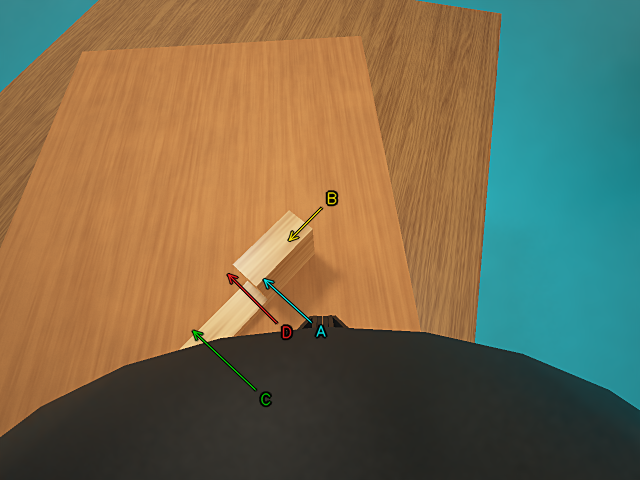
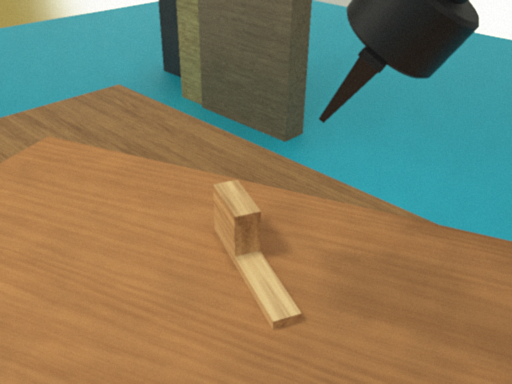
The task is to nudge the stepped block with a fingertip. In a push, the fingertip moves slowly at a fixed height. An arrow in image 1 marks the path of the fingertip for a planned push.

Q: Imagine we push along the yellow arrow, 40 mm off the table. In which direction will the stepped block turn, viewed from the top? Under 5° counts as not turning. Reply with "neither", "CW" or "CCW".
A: neither

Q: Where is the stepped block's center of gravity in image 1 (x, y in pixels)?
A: (267, 272)
